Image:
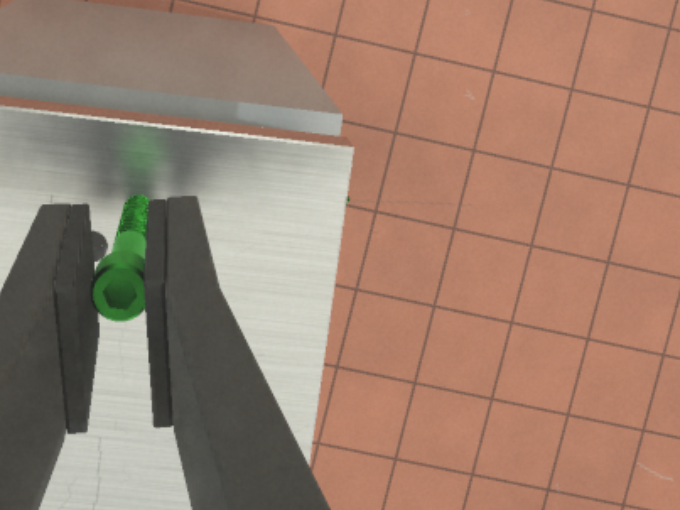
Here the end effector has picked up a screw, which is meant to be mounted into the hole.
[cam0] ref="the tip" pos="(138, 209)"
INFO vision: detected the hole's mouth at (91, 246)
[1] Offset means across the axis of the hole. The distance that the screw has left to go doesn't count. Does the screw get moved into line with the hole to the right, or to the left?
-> left

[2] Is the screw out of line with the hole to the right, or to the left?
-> right

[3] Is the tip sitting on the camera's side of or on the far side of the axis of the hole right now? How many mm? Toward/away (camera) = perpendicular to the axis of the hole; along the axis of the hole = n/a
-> camera's side, 9 mm

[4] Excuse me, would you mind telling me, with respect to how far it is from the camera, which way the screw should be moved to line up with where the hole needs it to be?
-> Farther from the camera
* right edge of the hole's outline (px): (107, 249)
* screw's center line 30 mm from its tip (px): (120, 290)
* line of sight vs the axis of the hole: 22°
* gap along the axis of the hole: 2 mm
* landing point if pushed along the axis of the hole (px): (139, 203)
